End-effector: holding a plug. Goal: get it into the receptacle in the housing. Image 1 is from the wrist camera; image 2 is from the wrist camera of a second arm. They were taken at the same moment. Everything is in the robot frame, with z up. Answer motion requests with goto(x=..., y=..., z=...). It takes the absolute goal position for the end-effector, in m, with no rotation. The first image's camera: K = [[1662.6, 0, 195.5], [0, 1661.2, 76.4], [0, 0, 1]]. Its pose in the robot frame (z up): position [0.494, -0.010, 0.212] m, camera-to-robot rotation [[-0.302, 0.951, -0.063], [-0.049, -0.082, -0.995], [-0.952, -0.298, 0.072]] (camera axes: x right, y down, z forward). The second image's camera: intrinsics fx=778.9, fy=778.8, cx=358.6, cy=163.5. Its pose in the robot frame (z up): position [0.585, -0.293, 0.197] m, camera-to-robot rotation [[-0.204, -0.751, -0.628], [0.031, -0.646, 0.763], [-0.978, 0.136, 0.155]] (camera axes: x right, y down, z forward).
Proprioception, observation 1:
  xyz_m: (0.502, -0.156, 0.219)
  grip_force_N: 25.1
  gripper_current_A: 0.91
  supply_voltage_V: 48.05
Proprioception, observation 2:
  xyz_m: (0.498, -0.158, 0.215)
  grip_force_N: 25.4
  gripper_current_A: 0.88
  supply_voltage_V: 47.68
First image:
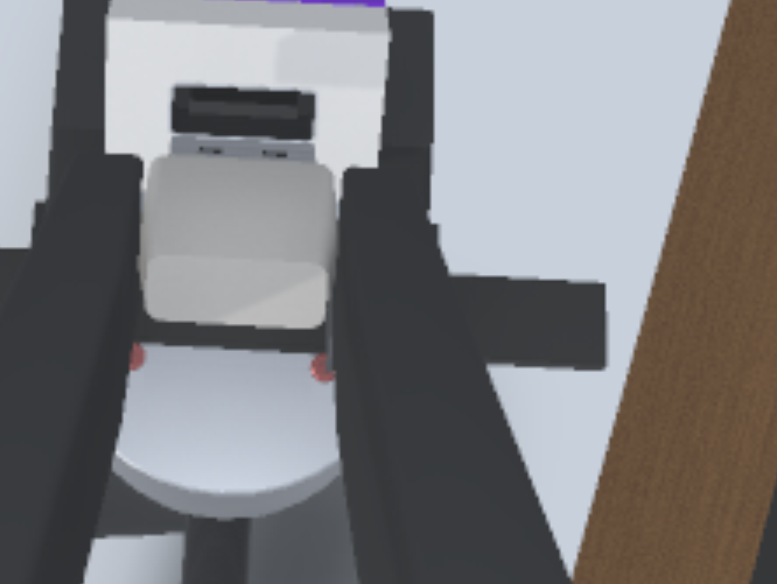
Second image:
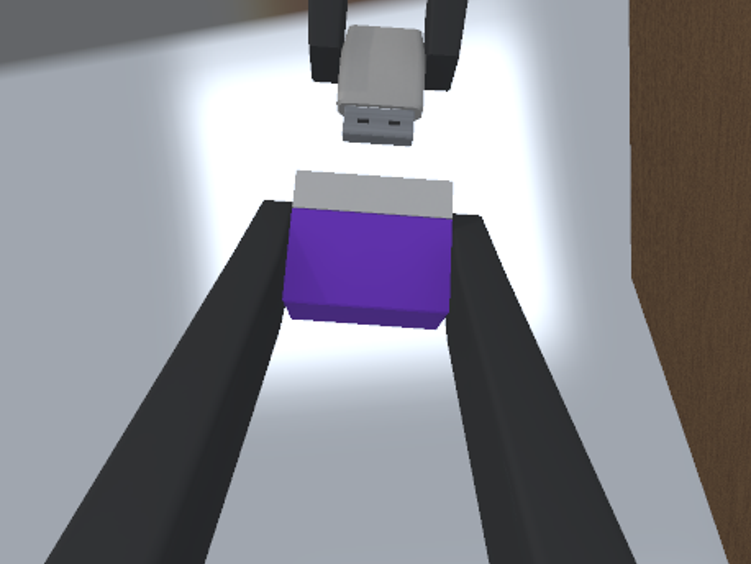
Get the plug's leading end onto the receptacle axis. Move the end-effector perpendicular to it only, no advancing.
goto(x=0.498, y=-0.158, z=0.215)
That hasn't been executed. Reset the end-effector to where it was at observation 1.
goto(x=0.502, y=-0.156, z=0.219)
